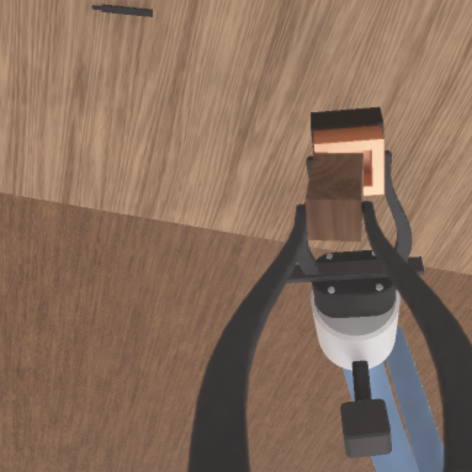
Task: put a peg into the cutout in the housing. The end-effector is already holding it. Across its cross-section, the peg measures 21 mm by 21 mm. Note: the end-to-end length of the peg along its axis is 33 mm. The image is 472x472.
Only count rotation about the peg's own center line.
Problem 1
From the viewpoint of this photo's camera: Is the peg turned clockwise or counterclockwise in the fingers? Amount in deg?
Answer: 0 degrees

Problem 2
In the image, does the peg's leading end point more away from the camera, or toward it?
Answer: away
